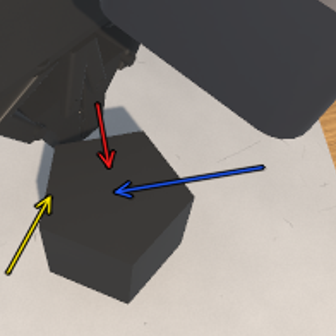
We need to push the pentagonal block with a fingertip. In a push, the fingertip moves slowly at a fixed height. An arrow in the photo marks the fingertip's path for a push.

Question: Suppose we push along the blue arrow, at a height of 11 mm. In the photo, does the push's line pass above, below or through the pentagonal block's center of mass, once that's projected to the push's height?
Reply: Above it

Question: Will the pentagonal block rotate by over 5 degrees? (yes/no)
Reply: yes
